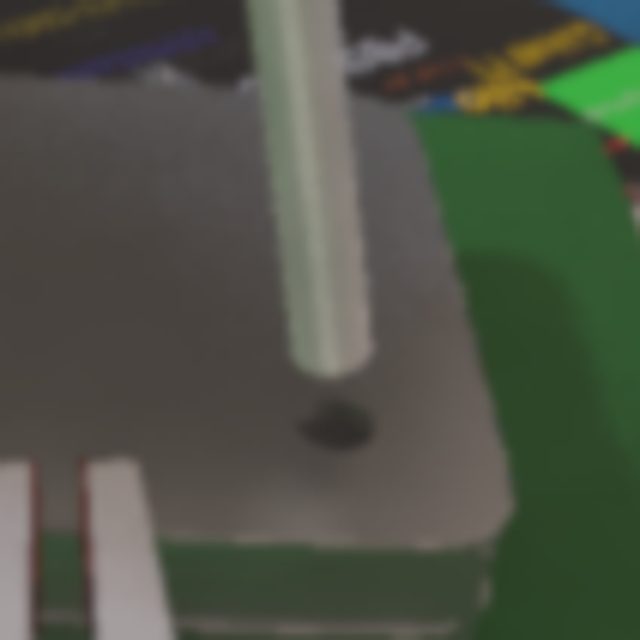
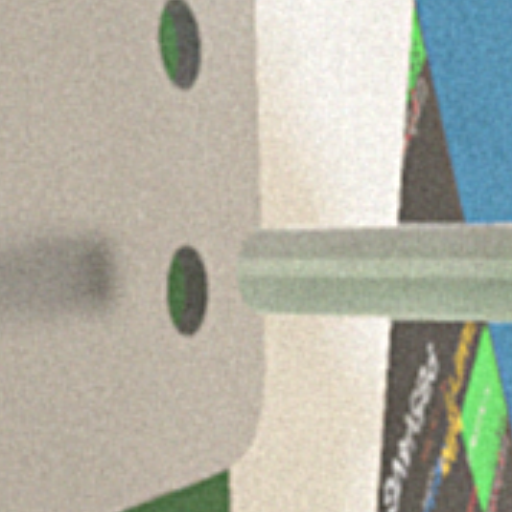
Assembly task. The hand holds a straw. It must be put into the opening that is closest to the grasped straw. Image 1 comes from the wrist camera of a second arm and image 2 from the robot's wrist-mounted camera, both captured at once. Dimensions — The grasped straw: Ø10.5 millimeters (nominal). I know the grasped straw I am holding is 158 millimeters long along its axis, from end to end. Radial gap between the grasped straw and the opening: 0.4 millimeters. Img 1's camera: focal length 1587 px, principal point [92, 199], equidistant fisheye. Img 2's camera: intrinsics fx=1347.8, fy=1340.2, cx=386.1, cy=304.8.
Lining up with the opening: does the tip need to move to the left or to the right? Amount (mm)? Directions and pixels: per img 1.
2.1 mm right
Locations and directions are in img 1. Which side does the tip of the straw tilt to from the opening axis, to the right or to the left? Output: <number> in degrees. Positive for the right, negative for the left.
12
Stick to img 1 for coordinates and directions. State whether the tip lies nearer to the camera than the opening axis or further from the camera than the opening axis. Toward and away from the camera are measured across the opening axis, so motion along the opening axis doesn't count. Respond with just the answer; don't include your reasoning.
Further
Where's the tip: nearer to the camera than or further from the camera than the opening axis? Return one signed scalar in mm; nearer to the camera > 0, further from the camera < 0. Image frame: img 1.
-2.0
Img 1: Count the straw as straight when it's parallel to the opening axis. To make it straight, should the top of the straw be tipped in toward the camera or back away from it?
It should be tipped 3 degrees back away from the camera.
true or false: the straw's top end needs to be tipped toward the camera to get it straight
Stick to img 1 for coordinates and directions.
false
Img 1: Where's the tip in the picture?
[332, 351]
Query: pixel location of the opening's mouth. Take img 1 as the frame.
[335, 424]
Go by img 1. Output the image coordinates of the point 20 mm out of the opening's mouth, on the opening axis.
[354, 305]
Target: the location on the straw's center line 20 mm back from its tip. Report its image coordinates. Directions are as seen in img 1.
[318, 228]
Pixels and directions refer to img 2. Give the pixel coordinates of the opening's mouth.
[188, 290]
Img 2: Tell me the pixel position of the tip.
[263, 271]
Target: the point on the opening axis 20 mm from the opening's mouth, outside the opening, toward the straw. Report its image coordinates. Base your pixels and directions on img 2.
[342, 289]
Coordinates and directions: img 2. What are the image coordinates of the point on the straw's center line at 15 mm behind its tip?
[373, 271]
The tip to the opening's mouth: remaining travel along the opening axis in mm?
10.8 mm
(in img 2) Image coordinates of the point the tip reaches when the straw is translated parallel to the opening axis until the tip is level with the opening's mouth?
[181, 272]
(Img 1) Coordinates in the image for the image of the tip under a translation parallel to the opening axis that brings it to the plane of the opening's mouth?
[322, 413]
